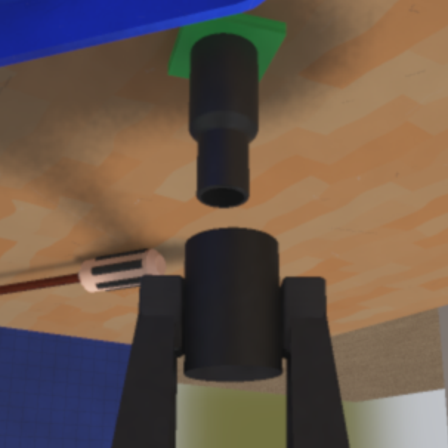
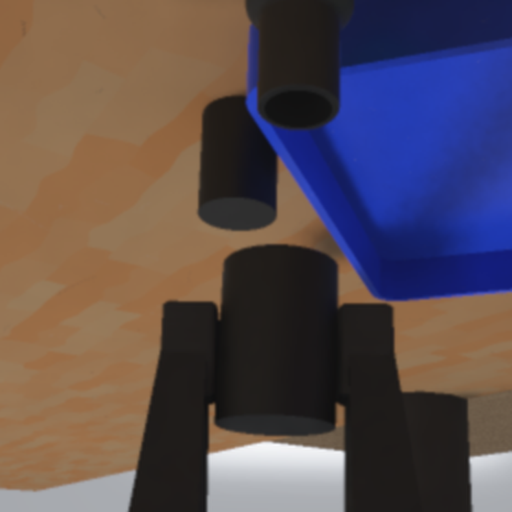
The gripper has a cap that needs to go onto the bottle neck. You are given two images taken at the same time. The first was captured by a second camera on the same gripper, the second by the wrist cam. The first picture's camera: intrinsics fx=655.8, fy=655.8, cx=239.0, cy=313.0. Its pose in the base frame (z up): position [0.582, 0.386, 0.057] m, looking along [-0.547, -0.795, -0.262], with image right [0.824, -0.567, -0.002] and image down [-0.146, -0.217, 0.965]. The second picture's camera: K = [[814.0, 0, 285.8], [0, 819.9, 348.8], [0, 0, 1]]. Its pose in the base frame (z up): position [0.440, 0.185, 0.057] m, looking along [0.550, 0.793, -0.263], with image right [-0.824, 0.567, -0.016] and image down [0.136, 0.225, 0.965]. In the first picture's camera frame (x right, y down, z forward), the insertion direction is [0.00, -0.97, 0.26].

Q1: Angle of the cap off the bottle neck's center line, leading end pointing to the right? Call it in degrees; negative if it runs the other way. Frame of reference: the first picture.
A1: -1
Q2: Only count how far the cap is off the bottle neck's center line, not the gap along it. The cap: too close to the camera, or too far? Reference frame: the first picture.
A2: Too close
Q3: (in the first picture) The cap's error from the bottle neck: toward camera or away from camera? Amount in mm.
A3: Toward camera, 16.7 mm.
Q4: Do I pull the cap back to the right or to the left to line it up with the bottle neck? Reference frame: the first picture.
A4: left
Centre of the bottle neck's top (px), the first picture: (222, 197)
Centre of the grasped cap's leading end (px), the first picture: (231, 244)
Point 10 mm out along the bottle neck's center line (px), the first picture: (222, 238)
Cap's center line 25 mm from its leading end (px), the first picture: (233, 368)
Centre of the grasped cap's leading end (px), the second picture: (280, 265)
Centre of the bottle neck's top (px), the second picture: (298, 109)
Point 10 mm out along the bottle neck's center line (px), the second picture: (297, 171)
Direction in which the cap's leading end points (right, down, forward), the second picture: [0.03, -0.96, 0.26]
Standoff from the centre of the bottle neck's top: 18.0 mm
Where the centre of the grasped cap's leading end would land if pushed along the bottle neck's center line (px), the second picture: (282, 164)
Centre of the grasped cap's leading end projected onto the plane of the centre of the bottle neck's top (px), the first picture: (232, 162)
